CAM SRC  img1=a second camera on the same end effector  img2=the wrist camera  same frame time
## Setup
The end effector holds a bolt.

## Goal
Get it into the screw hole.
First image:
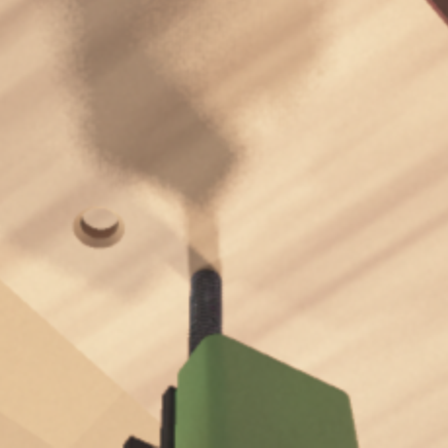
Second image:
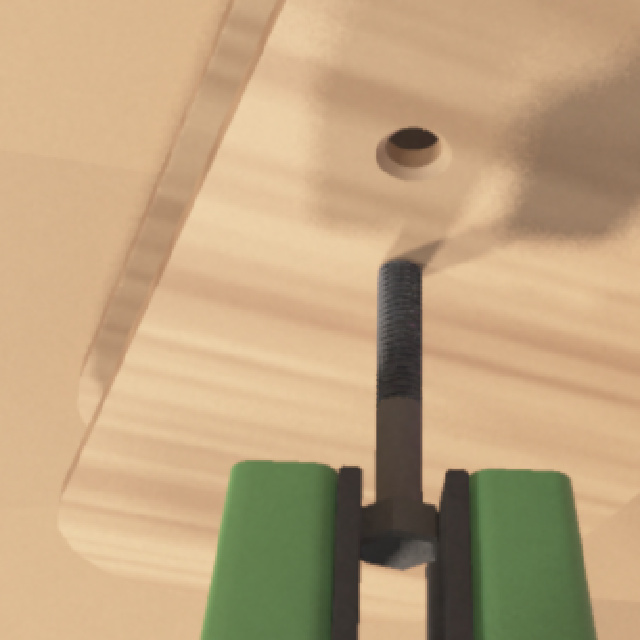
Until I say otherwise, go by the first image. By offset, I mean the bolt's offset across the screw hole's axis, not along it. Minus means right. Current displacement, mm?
-9.8 mm

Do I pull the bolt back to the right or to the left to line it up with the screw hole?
left

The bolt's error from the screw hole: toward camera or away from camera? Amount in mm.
Away from camera, 5.1 mm.

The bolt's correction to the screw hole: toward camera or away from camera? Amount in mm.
Toward camera, 5.1 mm.

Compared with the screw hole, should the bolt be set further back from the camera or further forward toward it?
Further forward
